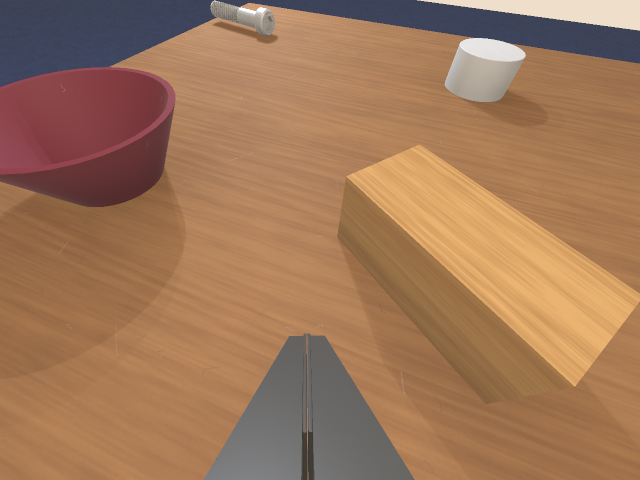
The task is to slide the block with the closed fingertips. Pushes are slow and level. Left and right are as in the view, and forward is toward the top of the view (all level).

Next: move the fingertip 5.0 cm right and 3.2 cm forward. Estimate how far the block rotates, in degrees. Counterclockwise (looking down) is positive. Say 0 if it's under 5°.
0

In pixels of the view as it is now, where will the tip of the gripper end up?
(433, 271)
